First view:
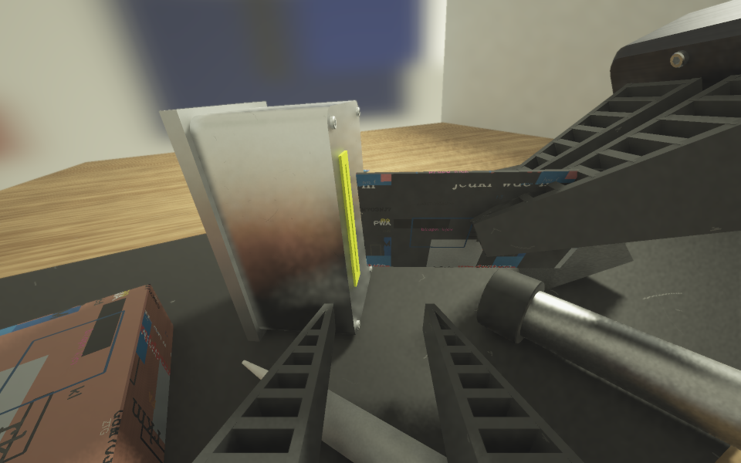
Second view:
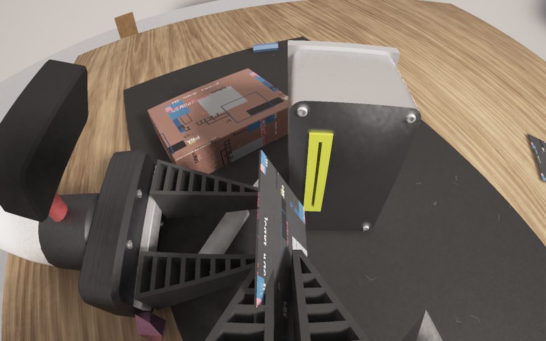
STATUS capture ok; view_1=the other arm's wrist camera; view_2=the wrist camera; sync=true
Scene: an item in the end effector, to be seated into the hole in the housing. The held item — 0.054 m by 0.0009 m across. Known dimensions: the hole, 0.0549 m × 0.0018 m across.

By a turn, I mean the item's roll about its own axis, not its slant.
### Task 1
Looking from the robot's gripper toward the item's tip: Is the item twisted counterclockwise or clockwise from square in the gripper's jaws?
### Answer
counterclockwise
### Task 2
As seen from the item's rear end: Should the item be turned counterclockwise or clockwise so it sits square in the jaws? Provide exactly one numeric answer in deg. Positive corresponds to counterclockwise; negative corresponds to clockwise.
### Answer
-25.2
